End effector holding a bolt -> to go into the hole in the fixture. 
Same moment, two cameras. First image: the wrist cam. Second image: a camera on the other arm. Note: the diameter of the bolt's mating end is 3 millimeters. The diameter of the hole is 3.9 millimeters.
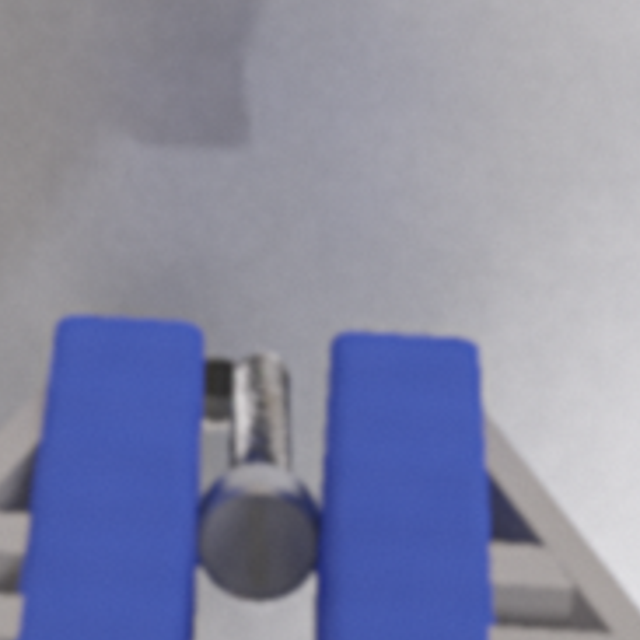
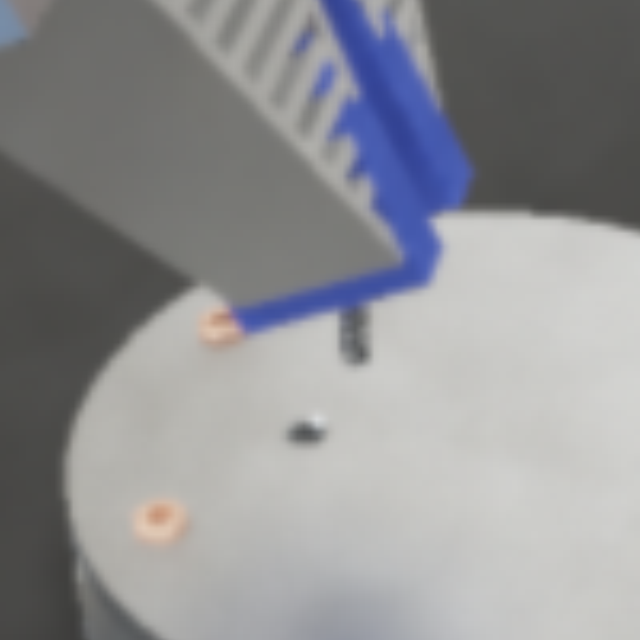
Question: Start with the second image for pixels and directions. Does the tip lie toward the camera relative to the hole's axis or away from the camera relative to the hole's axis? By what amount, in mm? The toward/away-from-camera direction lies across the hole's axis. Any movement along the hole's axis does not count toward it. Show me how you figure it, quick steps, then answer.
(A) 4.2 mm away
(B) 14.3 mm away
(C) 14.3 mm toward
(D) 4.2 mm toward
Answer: The second image: tip at (356, 358), hole at (306, 432)
The first image: tip at (261, 377), hole at (216, 392)
Let g be the gap along the axis, d the offset away from the second image's camera, and s the offset to the right in the second image
s ≈ 5.3 mm
In the second image it looks 6.6 mm out along the axis: 0.78 g + 0.62 d - 0.01 s = 6.6
In the first image it looks 2.3 mm across the axis (right is positive): -0.95 d - 0.31 s = 2.3
Solving: g = 11.8 mm, d = -4.2 mm
=> D
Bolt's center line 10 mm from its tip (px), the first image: (259, 466)
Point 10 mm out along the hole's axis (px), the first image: (209, 473)
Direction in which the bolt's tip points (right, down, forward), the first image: [0.05, -0.15, 0.99]
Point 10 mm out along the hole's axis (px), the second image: (300, 350)
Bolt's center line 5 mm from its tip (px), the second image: (354, 316)
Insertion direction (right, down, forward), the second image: [-0.01, 0.84, 0.55]
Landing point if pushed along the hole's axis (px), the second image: (362, 454)
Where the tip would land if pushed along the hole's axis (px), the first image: (265, 290)
